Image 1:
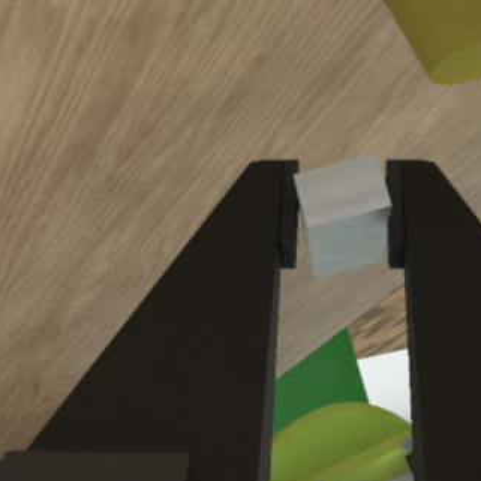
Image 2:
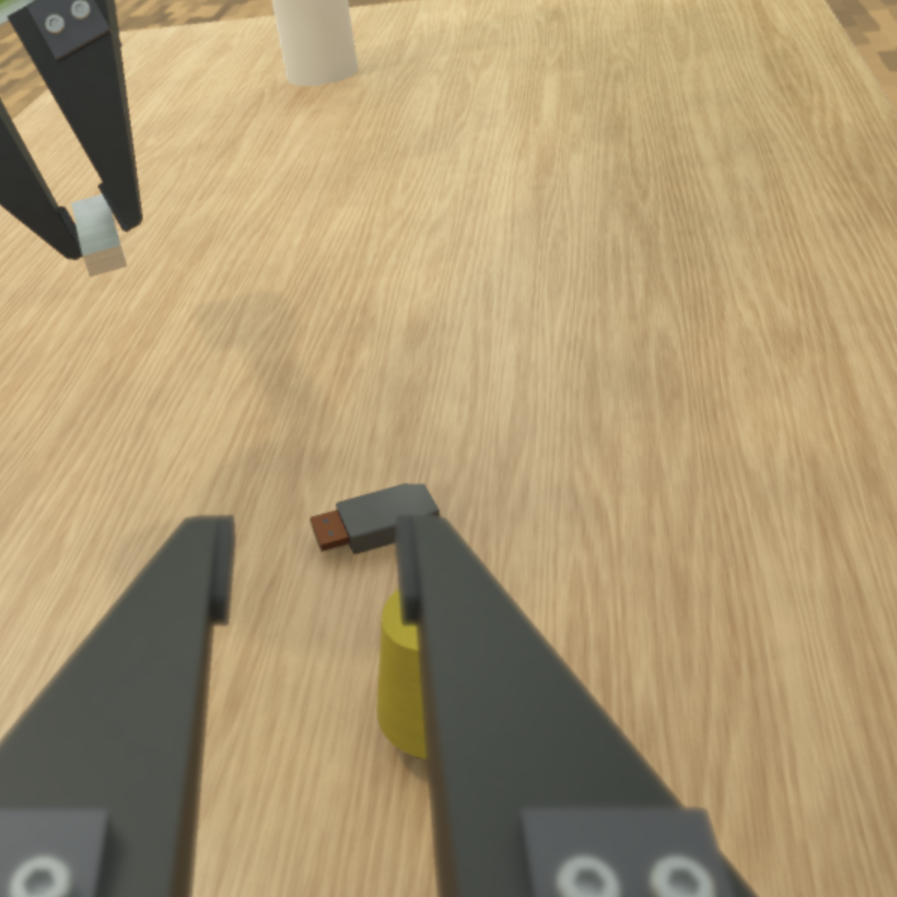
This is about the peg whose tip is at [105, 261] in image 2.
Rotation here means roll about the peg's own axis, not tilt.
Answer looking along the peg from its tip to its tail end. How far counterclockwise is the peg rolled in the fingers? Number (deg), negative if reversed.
-15
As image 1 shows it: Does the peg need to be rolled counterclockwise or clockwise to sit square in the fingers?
Clockwise
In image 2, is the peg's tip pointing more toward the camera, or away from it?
Toward
